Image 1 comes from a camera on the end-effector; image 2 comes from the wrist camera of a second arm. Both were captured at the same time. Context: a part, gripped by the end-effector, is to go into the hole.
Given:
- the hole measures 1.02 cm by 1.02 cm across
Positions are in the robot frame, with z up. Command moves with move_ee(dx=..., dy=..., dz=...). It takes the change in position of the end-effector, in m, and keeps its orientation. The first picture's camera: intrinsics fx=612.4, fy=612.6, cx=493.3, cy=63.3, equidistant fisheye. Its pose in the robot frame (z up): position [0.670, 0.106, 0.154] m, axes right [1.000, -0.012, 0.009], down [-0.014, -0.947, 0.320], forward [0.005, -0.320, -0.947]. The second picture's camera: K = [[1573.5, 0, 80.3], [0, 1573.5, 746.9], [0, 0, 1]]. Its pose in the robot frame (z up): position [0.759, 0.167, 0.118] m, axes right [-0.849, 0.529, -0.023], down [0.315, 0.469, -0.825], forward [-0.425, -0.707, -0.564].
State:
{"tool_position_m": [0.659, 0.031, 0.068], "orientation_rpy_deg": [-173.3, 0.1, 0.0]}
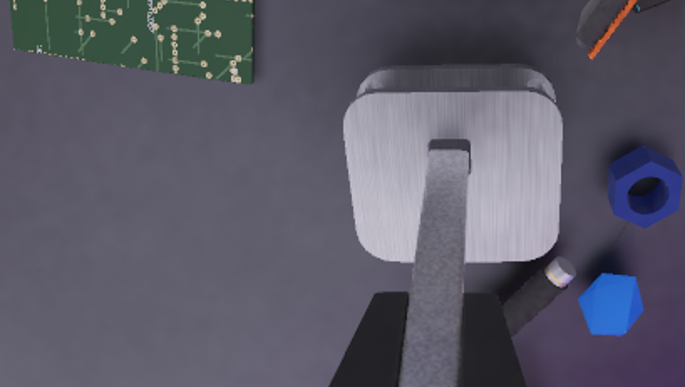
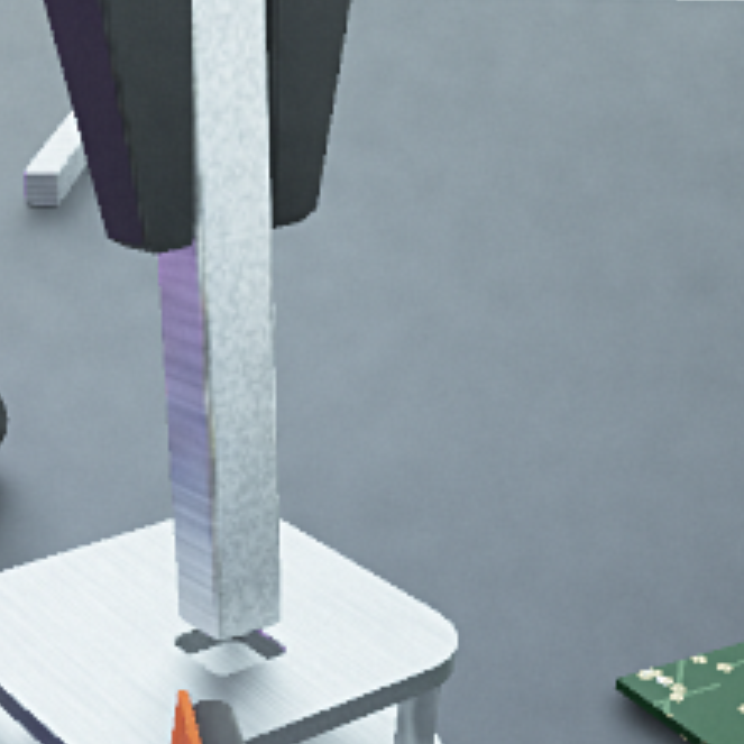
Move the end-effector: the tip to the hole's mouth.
move_ee(dx=0.000, dy=0.000, dz=-0.003)
